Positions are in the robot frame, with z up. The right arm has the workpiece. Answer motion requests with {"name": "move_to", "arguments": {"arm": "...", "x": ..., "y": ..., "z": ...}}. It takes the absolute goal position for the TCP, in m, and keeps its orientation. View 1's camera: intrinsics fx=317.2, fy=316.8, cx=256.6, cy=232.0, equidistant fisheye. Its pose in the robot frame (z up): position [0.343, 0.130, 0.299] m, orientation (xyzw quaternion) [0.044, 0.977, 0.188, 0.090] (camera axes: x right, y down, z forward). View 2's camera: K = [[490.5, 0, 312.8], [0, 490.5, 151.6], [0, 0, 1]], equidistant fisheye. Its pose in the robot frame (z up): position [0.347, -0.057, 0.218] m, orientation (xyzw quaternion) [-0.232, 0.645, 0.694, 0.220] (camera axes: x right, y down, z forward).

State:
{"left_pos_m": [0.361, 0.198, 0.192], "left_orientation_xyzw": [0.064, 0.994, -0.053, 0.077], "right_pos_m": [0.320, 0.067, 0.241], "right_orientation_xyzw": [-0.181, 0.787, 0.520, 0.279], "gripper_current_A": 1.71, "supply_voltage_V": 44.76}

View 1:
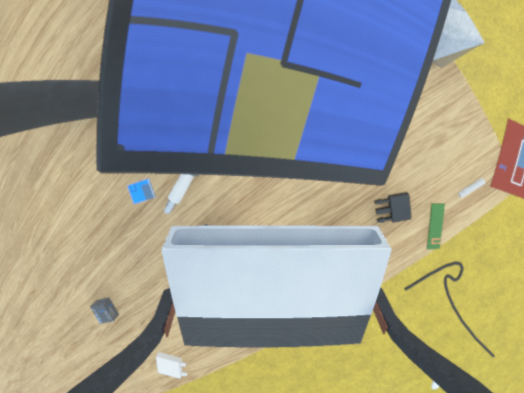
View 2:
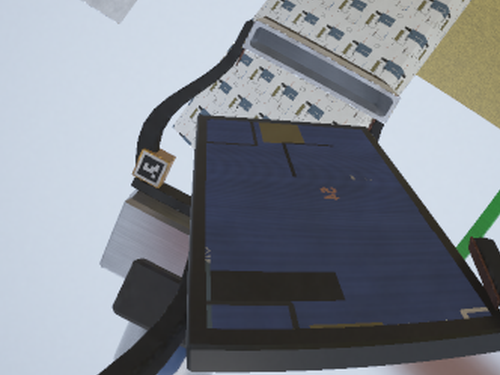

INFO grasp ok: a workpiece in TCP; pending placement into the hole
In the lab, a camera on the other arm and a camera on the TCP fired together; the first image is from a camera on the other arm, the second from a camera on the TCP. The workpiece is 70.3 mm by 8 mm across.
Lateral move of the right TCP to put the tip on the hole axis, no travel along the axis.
{"name": "move_to", "arguments": {"arm": "right", "x": 0.318, "y": 0.063, "z": 0.217}}

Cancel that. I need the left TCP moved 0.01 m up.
{"name": "move_to", "arguments": {"arm": "left", "x": 0.361, "y": 0.198, "z": 0.202}}
